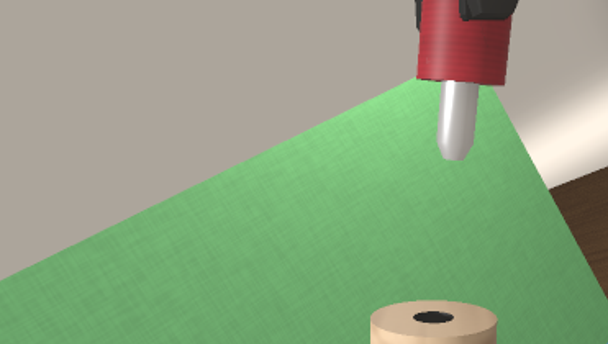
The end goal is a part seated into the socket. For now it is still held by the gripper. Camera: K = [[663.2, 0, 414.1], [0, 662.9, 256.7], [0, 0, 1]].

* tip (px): [453, 159]
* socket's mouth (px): [433, 317]
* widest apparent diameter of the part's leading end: 20 px
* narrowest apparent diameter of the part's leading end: 2 px
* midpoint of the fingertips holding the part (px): [464, 30]
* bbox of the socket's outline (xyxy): [412, 311, 454, 323]
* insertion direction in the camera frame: [0.00, 0.98, 0.20]
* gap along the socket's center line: 17.1 mm
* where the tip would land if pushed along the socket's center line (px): [451, 311]
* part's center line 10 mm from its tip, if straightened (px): [454, 63]
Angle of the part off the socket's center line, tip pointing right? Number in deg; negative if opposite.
-5
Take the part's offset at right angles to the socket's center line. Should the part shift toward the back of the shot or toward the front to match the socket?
Toward the front
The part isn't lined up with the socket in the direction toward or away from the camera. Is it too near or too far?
Too far
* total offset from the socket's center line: 2.9 mm
